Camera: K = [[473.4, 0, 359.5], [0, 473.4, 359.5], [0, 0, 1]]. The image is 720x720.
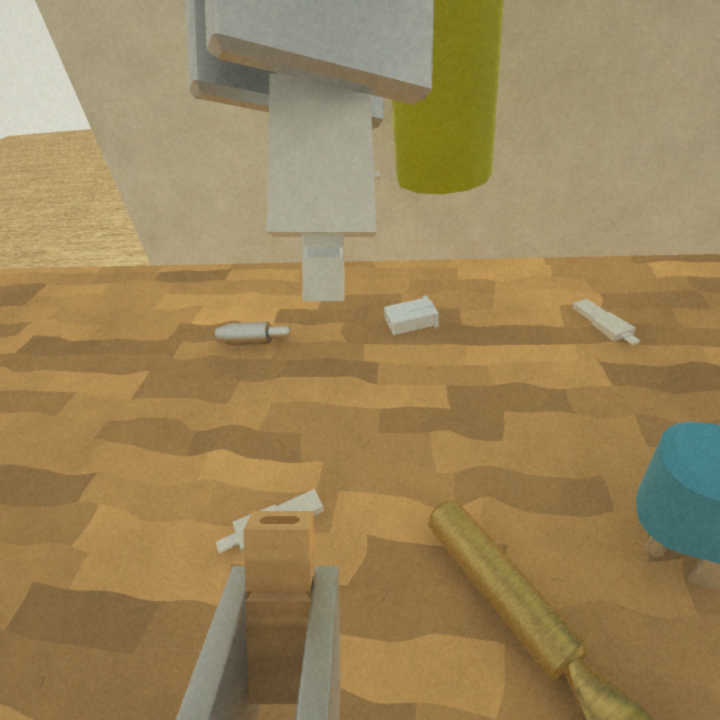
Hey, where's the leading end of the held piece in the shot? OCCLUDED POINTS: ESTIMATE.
(323, 300)

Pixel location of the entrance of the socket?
(279, 520)

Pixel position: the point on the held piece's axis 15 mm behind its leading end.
(321, 150)

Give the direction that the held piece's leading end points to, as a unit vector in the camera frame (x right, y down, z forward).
[0.00, 0.99, 0.13]

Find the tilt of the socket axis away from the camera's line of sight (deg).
64

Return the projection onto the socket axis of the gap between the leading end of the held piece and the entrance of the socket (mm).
27

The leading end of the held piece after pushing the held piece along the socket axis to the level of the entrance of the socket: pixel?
(325, 540)

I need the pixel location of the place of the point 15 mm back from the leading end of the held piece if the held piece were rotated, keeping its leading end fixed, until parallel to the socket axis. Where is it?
(322, 150)

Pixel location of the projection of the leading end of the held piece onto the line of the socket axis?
(274, 300)

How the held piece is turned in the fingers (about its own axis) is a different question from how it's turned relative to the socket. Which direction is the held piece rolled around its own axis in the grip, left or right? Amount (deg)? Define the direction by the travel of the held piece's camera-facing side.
29 deg left

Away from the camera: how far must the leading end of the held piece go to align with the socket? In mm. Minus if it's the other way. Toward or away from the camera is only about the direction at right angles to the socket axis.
6

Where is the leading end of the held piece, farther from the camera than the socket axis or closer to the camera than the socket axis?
closer

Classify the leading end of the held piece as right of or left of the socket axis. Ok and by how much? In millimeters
5 mm right

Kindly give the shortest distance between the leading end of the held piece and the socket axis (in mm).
8
